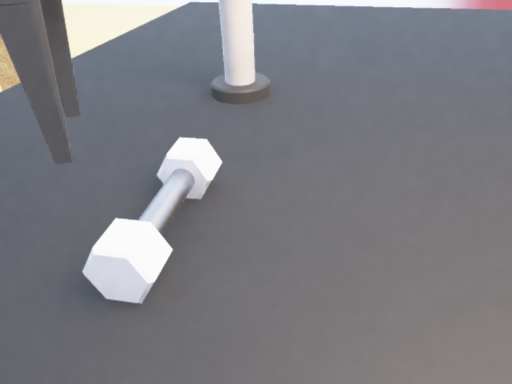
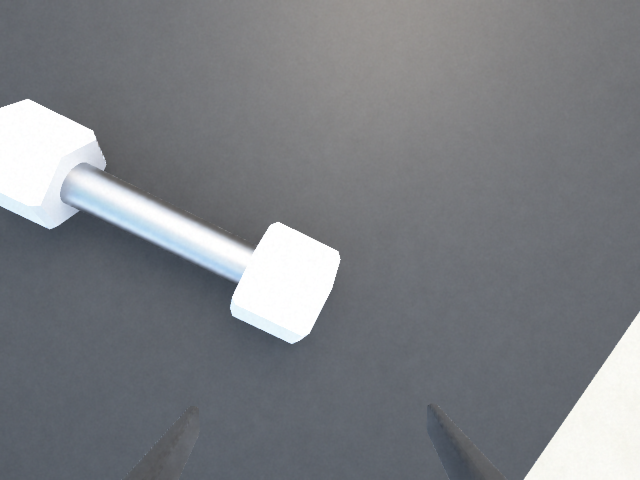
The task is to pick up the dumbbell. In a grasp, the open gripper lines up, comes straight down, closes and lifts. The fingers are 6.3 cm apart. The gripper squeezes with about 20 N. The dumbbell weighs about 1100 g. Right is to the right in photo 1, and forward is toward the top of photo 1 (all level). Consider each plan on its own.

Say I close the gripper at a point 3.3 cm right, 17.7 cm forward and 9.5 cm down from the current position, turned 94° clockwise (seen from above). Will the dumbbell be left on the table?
Yes

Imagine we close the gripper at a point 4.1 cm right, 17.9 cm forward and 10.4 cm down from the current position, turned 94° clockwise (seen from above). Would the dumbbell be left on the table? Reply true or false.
true
